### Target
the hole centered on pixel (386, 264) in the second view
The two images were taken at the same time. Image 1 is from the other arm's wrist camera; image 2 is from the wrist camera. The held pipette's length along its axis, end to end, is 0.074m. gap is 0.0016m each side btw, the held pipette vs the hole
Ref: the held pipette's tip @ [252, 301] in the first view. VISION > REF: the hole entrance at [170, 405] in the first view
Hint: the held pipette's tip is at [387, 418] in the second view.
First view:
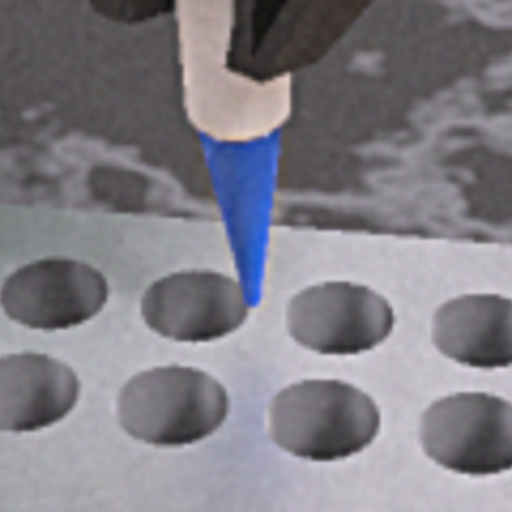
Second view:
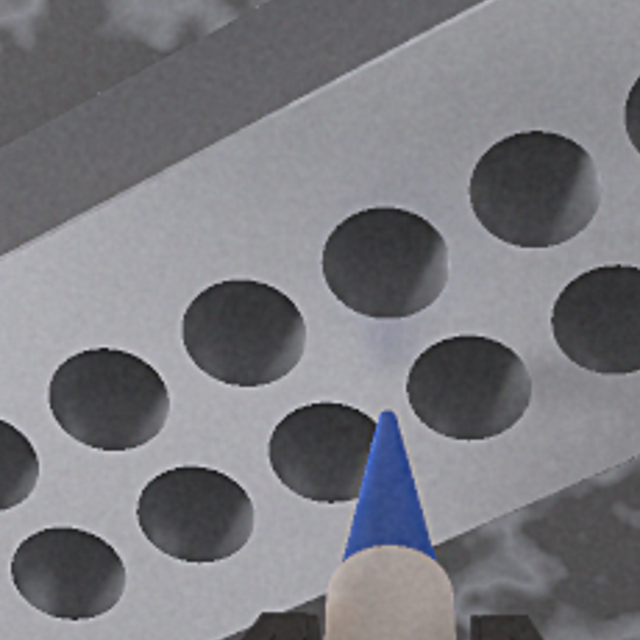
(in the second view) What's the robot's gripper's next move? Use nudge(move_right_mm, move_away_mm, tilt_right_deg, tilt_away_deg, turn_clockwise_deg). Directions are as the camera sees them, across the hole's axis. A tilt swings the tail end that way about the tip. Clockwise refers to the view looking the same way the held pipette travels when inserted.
nudge(-0.9, -13.3, -2, 2, 0)
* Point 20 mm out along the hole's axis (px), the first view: [162, 246]
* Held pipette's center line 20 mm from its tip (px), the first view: [241, 138]
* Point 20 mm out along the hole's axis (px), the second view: [378, 397]
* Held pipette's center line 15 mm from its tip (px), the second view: [389, 526]
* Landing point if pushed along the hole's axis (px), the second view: [389, 391]
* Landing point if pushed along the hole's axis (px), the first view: [253, 331]
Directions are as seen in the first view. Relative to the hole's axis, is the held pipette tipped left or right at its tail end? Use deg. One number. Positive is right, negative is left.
-2.5
